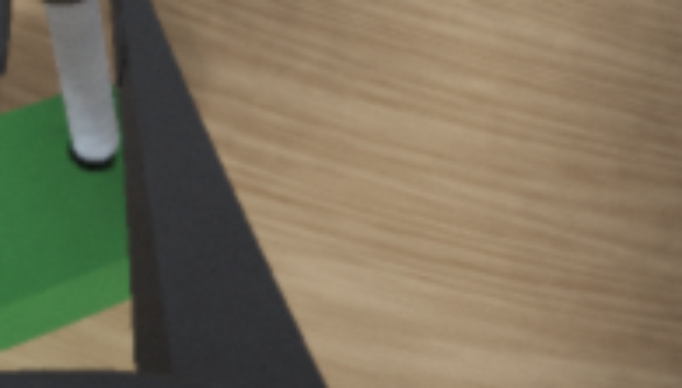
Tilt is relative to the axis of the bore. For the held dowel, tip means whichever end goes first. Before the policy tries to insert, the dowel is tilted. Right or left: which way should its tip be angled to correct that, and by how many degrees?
Left, 14 degrees
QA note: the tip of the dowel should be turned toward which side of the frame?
Left
